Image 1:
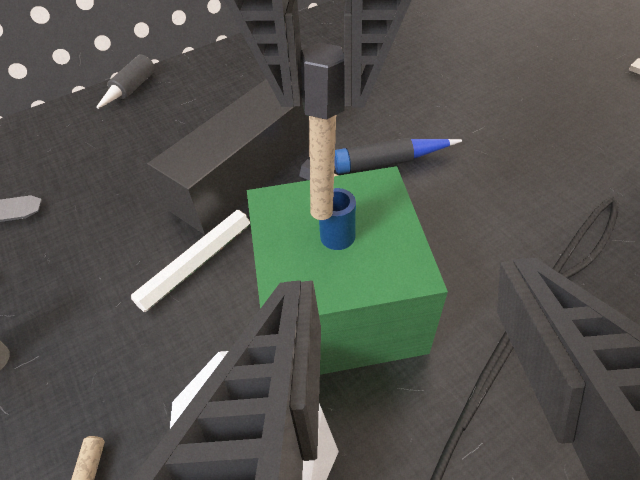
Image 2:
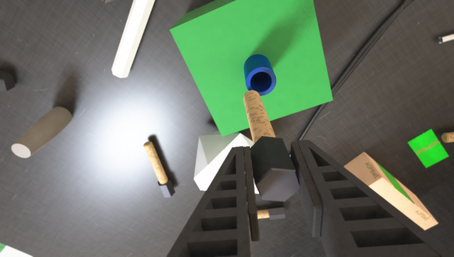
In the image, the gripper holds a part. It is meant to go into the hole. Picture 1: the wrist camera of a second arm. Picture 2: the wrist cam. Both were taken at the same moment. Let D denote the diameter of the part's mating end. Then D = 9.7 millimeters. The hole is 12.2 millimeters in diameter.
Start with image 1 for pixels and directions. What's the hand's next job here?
Tilt the part's rear end 3.2° left, pivoting on its tip. Move the part 7.0 mm right and 7.7 mm farther from the camera. Then push it straight in.
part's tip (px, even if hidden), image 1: (321, 213)
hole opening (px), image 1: (336, 201)
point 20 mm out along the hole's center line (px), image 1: (335, 168)
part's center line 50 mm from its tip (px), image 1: (322, 118)
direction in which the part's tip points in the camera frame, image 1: [-0.01, 0.64, 0.77]
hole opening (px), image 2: (261, 82)
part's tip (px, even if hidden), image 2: (251, 97)
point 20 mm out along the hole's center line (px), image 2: (265, 97)
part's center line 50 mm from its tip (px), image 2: (265, 144)
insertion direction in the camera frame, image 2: [0.01, -0.53, 0.85]
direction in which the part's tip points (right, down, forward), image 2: [-0.04, -0.50, 0.87]
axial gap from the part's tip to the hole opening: 0.8 mm
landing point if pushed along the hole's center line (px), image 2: (251, 96)
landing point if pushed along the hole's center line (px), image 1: (321, 214)
